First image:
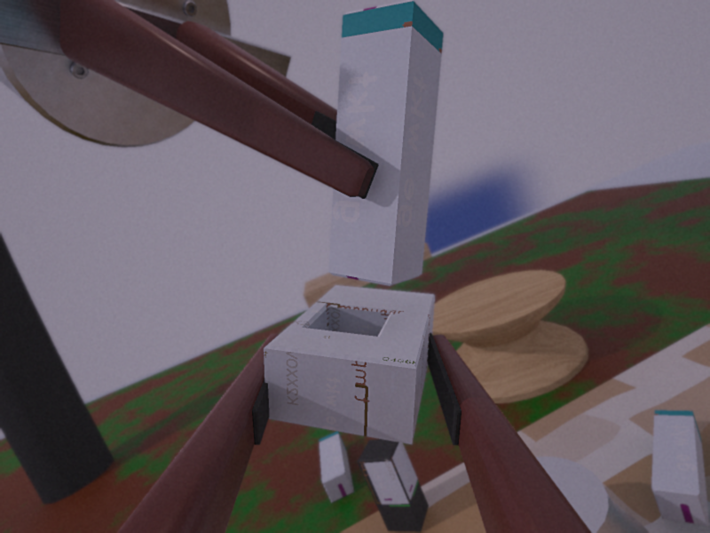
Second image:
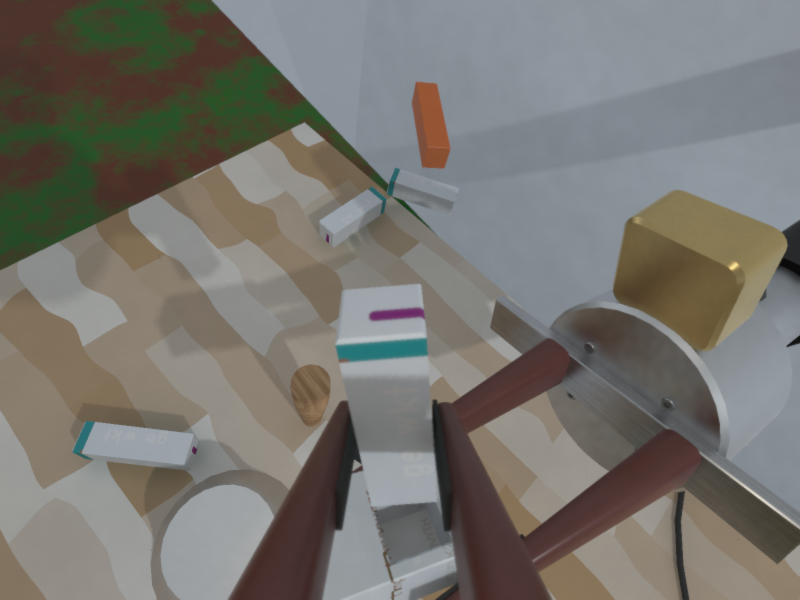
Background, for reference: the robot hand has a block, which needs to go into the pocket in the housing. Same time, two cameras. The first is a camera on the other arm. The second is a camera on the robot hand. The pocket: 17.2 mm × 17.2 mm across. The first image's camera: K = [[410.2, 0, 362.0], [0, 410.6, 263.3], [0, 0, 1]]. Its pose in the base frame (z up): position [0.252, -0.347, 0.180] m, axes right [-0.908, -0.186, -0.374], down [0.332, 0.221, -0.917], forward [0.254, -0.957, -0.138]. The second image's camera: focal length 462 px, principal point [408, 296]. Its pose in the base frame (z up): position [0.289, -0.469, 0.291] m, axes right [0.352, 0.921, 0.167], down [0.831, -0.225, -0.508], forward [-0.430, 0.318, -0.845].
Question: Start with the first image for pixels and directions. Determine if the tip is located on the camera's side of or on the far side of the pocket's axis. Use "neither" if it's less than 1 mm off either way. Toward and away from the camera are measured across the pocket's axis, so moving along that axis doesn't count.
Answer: camera's side
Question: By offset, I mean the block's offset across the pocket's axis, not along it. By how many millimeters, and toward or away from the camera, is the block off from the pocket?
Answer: 1.6 mm toward the camera.
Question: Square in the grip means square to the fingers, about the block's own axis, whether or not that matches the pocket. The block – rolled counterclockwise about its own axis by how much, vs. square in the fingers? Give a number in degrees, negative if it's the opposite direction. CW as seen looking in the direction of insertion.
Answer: 2
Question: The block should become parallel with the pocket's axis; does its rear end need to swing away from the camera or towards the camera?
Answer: towards
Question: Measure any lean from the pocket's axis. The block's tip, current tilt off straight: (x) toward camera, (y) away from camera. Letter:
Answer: x
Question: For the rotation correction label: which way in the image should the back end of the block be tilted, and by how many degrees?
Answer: Left, 2°
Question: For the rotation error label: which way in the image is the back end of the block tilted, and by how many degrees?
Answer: Right, 2°
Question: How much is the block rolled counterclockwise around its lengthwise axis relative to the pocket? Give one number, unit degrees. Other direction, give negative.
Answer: -17
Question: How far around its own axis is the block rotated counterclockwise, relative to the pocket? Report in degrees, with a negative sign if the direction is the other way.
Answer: -17
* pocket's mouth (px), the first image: [350, 318]
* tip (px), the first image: [376, 276]
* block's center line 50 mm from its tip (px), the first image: [392, 55]
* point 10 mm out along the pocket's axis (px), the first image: [351, 279]
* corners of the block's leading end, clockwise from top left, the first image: [332, 275], [365, 268], [417, 276], [389, 286]
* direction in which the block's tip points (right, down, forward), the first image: [-0.07, 0.98, 0.16]
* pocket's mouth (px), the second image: [410, 520]
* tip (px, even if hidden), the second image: [403, 475]
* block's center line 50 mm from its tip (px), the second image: [384, 337]
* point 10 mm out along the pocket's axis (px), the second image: [411, 500]
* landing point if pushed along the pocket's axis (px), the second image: [403, 499]
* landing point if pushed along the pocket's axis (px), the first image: [374, 320]
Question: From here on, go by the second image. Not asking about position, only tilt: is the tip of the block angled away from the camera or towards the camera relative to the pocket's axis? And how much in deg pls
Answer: 0°
